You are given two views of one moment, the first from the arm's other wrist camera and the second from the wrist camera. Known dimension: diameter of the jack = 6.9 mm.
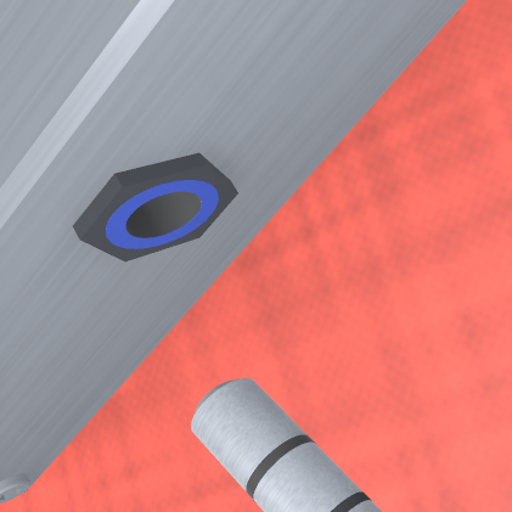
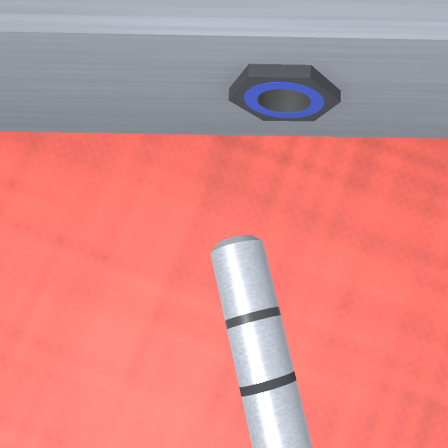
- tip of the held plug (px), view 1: (218, 399)
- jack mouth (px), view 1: (164, 214)
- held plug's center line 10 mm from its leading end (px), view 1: (286, 472)
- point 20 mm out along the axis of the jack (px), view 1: (261, 381)
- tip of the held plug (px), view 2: (235, 240)
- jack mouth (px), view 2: (284, 101)
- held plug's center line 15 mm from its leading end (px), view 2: (264, 365)
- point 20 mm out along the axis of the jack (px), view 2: (279, 256)
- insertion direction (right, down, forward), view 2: [0.01, -0.98, 0.21]
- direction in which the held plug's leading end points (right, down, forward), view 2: [-0.26, -0.95, 0.20]
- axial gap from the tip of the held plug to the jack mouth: 18.2 mm
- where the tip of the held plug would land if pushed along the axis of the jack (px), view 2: (243, 100)
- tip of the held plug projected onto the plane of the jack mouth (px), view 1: (135, 249)

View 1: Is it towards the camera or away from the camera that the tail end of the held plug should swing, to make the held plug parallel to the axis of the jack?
away

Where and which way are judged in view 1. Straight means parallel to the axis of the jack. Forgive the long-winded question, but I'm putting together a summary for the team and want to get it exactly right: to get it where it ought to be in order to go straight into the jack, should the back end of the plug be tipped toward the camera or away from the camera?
Away

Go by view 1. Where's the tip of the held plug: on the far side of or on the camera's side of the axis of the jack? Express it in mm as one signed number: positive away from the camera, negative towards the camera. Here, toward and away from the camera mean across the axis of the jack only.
3.8

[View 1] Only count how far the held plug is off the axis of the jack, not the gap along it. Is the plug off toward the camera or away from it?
away
